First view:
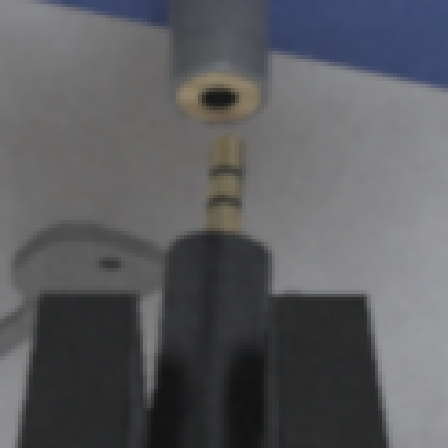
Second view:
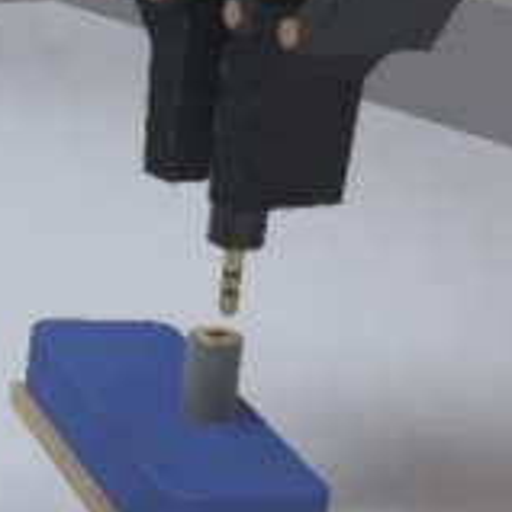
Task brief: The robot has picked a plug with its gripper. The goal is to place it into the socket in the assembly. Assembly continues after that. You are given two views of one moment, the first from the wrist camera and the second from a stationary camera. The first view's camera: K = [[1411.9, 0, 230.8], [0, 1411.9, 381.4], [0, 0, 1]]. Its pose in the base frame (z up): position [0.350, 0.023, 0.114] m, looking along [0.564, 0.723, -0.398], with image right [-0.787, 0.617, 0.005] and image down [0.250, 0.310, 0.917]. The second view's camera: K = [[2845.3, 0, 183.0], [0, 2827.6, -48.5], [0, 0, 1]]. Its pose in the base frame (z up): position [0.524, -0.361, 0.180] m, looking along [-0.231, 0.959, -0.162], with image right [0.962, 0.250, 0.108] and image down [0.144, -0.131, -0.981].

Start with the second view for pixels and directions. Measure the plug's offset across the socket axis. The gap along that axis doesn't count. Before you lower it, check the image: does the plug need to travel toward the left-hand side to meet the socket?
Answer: Yes

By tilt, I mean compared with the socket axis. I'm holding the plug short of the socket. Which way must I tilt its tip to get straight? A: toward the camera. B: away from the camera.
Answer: A

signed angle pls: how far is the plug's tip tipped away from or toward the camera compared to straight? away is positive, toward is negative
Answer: +6°

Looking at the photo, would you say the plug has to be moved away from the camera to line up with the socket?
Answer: No

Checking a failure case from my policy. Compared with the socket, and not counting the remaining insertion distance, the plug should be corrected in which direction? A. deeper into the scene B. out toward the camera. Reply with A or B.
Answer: B
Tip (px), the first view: (230, 141)
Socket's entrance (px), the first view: (218, 98)
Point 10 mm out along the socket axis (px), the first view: (219, 185)
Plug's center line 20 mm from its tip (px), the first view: (215, 314)
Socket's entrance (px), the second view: (216, 334)
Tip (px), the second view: (227, 314)
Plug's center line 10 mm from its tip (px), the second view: (233, 261)
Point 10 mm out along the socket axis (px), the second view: (222, 280)
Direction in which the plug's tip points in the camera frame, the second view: [-0.10, 0.96, 0.26]
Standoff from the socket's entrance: 3.1 mm
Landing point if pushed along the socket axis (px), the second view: (225, 330)
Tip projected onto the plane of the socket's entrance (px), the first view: (229, 115)

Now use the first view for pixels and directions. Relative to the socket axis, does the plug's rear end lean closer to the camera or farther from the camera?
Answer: Closer

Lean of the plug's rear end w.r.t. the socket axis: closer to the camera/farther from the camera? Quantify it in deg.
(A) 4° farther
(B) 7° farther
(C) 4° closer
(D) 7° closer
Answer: C
